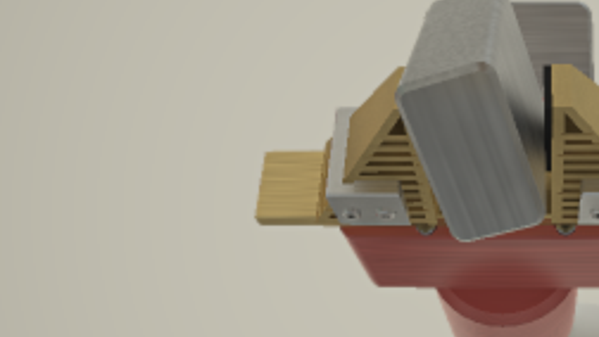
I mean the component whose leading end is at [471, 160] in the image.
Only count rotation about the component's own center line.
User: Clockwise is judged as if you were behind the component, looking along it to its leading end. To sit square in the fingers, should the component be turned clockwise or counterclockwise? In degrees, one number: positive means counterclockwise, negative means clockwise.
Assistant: 16
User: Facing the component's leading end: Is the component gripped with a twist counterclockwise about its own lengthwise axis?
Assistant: yes
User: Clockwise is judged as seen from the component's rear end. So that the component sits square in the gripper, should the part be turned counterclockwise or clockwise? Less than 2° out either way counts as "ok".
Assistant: counterclockwise
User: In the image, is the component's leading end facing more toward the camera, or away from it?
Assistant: toward
